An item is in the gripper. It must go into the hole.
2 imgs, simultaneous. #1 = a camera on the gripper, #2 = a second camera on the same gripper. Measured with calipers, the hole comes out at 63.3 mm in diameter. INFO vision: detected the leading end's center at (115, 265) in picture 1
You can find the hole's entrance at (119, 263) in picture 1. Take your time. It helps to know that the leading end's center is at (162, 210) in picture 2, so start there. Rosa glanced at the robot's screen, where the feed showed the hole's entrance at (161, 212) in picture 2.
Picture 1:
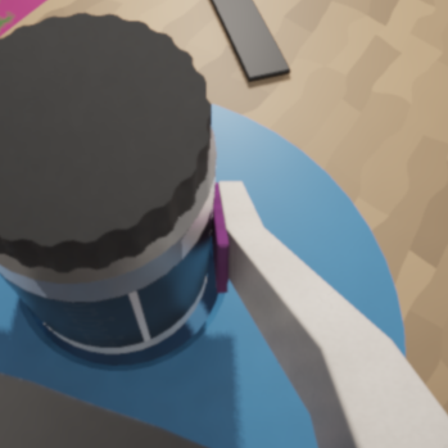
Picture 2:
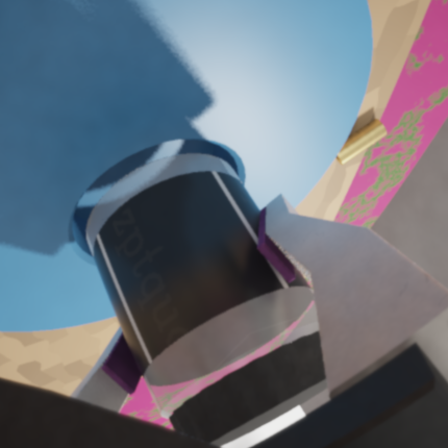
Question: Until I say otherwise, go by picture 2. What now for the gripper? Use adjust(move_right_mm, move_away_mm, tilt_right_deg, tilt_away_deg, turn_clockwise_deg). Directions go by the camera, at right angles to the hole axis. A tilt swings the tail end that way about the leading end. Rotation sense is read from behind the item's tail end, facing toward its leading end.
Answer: adjust(-0.8, 1.1, 0, 0, 0)
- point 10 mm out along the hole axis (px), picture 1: (115, 251)
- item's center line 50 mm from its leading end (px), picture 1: (88, 184)
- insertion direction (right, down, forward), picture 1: [0.03, 0.60, 0.80]
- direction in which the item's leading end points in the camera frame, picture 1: [0.03, 0.60, 0.80]
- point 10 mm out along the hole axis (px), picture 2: (172, 234)
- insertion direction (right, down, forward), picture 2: [-0.49, -0.74, 0.46]
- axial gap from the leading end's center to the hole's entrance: 0 mm
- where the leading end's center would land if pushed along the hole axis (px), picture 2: (162, 209)
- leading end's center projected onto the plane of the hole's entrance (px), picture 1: (115, 265)
